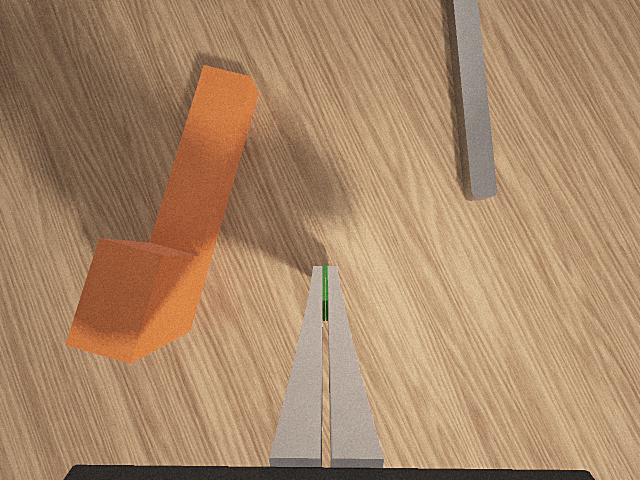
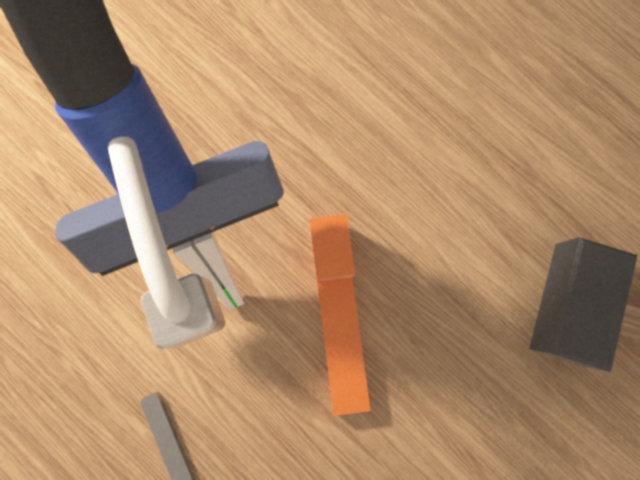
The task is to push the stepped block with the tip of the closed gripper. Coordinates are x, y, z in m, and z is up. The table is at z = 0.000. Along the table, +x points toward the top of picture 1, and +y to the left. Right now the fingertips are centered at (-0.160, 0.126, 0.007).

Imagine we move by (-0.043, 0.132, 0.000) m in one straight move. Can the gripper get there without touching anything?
No

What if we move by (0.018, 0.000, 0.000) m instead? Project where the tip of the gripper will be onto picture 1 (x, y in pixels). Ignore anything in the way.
(325, 244)

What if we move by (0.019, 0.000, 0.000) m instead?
(325, 242)
